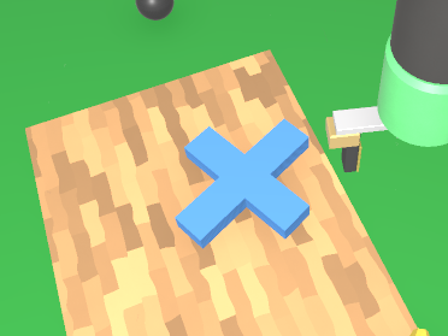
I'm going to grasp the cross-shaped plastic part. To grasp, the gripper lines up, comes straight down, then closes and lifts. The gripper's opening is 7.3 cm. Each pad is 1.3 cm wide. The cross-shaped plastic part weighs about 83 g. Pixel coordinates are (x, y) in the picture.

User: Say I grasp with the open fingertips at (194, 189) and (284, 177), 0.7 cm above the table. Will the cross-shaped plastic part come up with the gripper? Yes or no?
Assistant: Yes
